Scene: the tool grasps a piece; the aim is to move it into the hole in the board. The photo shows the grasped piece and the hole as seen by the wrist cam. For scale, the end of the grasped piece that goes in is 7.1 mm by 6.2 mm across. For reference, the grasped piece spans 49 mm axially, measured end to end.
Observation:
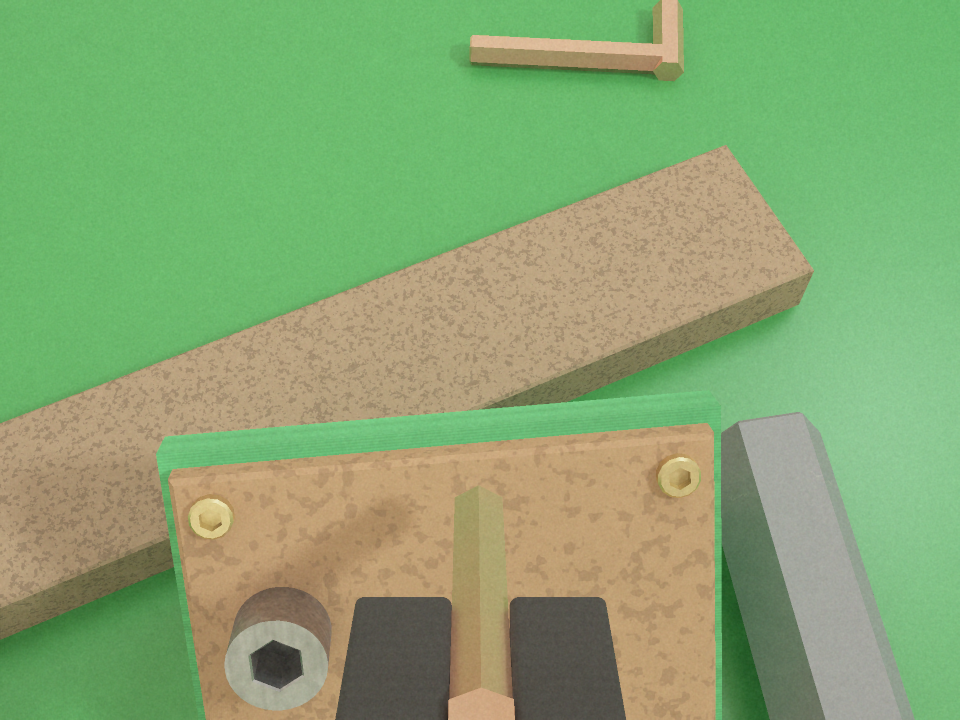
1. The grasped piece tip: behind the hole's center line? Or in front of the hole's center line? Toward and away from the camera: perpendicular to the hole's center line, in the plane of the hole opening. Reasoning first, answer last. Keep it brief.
Tip at (478, 508), hole at (276, 666)
Gap along the axis ≈ 3.5 mm
Pushed straight in, it lands at (476, 496)
Its miss has a component of 173.3 px toward the viewer
Scale that way ≈ 6.66 px/mm
Offset = 173.3 / 6.66 = 26.0 mm
Final answer: in front

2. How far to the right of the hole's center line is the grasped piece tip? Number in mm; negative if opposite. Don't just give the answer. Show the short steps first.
Tip at (478, 508), hole at (276, 666)
Gap along the axis ≈ 3.5 mm
Pushed straight in, it lands at (476, 496)
Its miss has a component of 194.2 px to the right
Scale that way ≈ 7.45 px/mm
Offset = 194.2 / 7.45 = 26.1 mm
Final answer: 26.1

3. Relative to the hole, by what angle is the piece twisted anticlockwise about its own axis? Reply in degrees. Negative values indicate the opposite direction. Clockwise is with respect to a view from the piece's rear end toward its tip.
-4

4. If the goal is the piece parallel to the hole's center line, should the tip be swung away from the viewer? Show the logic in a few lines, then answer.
If it were straight, the piece would be seen about 25° from end-on
It's seen about 29° from end-on
Its rear end leans 29 - 25 = 4° away from the viewer, so its tip points toward the viewer
Final answer: yes

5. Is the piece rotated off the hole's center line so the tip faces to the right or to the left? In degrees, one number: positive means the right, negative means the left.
3

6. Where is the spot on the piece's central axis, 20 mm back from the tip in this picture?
(479, 592)

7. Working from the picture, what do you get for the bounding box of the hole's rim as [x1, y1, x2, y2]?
[250, 642, 301, 689]

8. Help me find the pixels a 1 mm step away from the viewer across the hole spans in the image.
6.4

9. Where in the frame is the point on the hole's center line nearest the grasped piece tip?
(273, 680)

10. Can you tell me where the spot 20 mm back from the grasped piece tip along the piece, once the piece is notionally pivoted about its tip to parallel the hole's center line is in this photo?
(490, 581)
